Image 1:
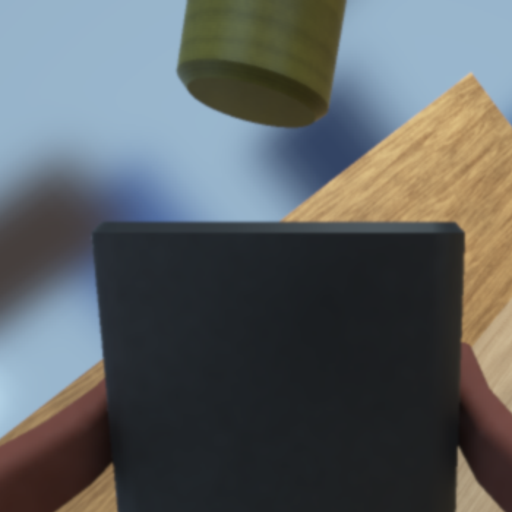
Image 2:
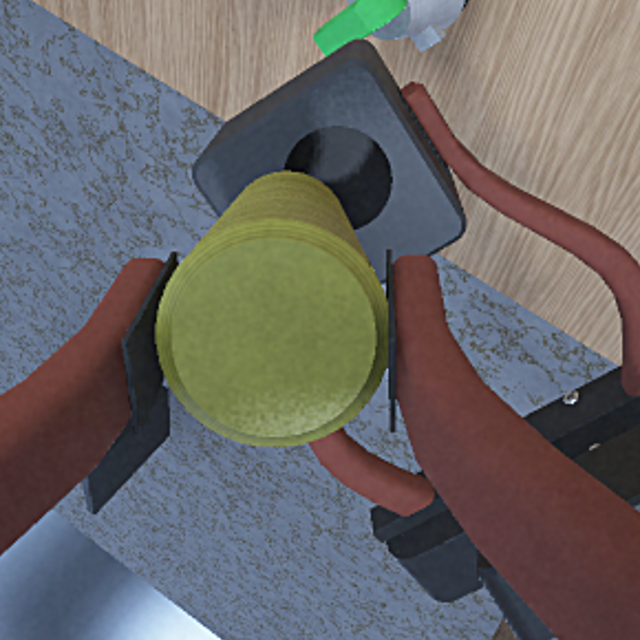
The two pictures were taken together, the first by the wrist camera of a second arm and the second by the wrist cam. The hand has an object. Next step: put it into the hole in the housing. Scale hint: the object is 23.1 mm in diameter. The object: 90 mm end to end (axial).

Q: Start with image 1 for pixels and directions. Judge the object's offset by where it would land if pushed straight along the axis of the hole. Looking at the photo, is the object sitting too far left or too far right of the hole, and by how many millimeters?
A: Too far left, 10.4 mm

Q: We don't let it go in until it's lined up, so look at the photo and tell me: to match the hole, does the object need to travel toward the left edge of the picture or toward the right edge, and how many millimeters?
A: Toward the right edge, 10.4 mm

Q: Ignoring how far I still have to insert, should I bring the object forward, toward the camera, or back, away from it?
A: I should bring it forward.

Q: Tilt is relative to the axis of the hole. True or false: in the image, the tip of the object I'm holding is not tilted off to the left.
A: False

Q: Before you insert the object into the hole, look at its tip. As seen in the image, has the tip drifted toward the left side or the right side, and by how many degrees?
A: The left side, 10.9 degrees

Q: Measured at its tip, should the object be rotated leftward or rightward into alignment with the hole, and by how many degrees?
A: Rightward, 10.9°

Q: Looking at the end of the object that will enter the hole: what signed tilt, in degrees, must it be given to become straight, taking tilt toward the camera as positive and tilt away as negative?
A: -6.1°

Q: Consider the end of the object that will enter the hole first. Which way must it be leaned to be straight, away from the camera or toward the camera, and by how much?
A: Away from the camera, 6.1°

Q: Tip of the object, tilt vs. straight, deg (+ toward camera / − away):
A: 6.1°
